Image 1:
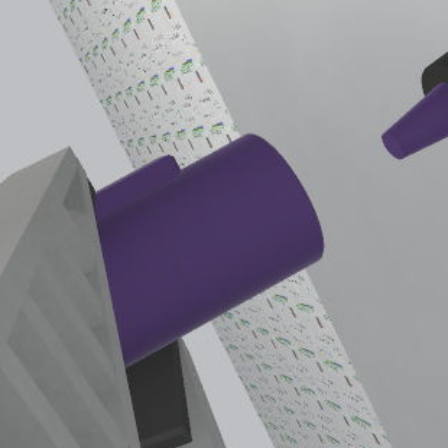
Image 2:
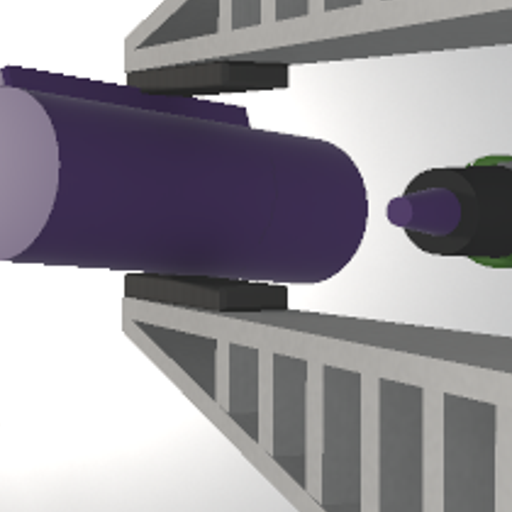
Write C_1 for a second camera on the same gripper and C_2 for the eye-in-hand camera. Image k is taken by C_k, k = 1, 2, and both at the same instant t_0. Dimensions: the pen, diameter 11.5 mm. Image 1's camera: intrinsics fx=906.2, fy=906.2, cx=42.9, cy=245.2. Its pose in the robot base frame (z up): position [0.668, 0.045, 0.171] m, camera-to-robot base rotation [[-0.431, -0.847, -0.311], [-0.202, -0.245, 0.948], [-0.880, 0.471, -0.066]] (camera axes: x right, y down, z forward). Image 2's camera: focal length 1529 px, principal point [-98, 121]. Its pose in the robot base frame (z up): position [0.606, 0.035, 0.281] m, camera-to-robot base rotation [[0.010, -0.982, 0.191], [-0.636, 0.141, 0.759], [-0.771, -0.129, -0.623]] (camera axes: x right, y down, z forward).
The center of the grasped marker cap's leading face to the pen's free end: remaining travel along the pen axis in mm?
12.1 mm

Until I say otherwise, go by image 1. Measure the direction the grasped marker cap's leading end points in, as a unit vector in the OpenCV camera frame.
[0.88, -0.48, 0.04]

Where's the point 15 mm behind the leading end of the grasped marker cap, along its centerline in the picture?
[167, 260]

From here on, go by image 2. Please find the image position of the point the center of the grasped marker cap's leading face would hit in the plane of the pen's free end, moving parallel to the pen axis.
[369, 211]

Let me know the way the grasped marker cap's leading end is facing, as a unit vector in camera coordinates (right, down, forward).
[0.78, 0.11, 0.61]

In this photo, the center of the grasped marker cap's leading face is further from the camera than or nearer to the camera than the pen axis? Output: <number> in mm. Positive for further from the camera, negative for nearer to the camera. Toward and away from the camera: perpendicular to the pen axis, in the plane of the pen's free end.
4.0

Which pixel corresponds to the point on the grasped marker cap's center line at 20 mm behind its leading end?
[187, 196]

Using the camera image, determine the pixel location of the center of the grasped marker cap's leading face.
[307, 211]

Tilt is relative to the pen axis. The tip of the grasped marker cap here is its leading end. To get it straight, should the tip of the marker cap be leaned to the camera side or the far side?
Lean it 2° to the far side.

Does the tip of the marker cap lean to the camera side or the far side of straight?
It leans to the camera side, by 2°.

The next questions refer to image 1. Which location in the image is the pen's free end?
[392, 146]

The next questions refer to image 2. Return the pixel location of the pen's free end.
[399, 211]

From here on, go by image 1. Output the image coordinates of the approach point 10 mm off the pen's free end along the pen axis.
[317, 196]

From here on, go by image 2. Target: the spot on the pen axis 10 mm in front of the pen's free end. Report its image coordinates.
[348, 211]

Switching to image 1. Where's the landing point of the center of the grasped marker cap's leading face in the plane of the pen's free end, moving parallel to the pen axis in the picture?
[371, 138]

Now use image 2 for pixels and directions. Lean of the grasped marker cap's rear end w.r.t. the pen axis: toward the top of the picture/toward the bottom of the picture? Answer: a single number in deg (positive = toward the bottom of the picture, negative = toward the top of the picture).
-4

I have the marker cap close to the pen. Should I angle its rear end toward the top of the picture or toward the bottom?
Bottom

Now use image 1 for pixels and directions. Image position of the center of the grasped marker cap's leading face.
[282, 196]
